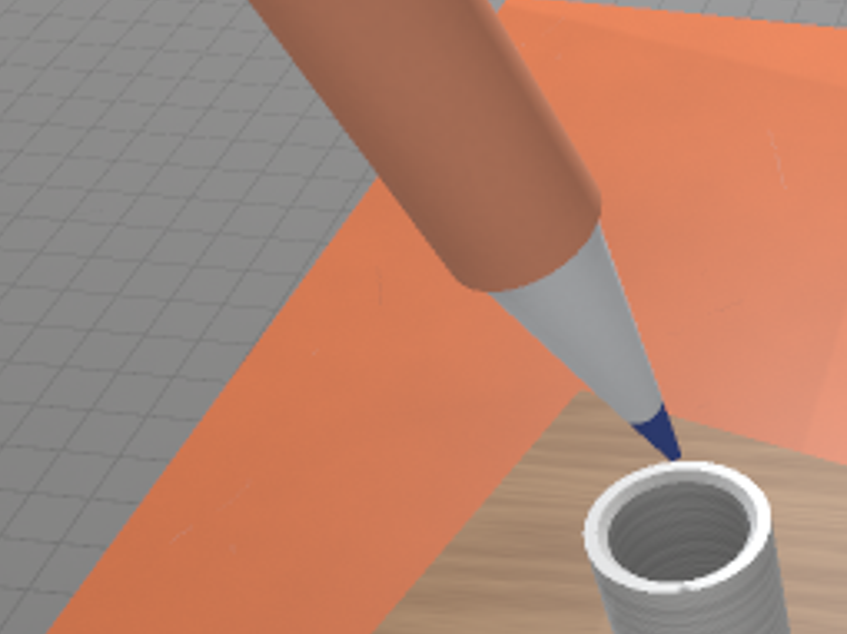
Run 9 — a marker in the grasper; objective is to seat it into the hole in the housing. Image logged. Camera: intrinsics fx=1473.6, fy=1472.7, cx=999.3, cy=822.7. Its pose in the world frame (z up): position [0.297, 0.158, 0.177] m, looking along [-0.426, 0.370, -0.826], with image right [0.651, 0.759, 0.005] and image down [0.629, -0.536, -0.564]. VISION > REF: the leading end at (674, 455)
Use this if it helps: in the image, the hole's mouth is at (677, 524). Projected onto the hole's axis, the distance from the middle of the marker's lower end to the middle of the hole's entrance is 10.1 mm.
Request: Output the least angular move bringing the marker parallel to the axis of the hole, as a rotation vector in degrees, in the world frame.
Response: [-16, 4, 0]
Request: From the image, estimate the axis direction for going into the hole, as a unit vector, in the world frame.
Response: [0.00, 0.00, -1.00]
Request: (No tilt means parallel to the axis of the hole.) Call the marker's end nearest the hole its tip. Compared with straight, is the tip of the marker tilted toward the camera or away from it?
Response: The tip is tilted 3° away from the camera.
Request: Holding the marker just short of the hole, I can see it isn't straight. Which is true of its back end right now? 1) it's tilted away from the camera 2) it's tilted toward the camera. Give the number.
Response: 2
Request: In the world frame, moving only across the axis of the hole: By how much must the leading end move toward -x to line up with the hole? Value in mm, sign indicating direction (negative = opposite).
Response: 1.3
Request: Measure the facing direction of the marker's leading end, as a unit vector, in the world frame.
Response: [0.07, 0.27, -0.96]
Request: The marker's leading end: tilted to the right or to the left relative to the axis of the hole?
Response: Right
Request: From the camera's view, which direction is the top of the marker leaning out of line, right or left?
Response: Left
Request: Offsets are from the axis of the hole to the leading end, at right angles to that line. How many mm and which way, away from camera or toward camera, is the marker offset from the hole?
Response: 0.8 mm toward the camera.
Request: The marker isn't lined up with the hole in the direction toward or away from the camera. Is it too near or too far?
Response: Too near
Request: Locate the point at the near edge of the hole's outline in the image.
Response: (689, 574)
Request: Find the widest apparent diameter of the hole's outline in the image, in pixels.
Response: 144 px
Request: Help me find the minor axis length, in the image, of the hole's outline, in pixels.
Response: 99 px
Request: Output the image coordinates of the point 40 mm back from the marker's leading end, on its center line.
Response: (455, 125)
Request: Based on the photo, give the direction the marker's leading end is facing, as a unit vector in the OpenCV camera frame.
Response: [0.24, 0.44, 0.86]
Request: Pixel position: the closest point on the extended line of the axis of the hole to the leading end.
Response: (660, 452)
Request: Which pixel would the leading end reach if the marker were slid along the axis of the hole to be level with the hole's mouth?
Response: (691, 527)
